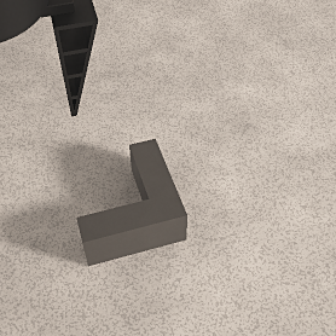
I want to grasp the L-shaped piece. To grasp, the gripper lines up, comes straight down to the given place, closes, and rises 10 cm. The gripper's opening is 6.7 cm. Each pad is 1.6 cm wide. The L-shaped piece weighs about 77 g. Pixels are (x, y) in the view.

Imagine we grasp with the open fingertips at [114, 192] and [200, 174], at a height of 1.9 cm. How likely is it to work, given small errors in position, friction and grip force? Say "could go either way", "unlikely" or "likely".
likely
